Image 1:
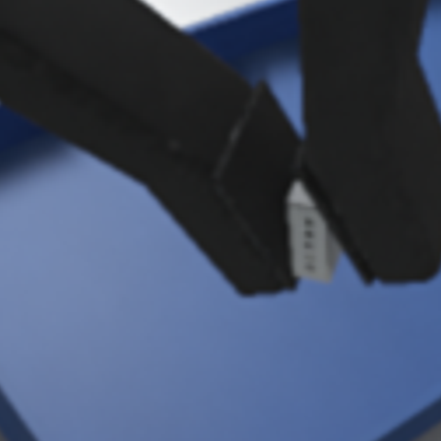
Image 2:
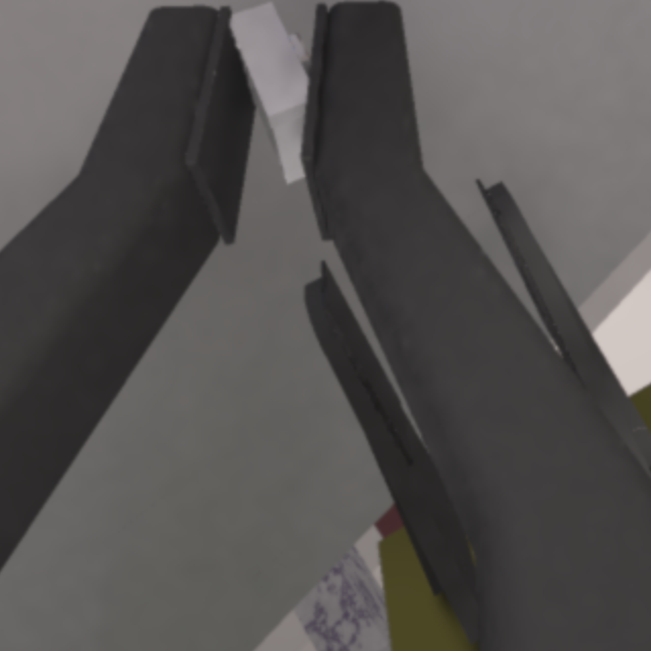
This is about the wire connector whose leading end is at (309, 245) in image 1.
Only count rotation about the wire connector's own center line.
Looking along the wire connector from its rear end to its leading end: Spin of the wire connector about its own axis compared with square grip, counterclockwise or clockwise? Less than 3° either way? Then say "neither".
counterclockwise

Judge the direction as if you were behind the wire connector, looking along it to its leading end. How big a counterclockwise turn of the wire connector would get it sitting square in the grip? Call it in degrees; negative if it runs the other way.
-24.7
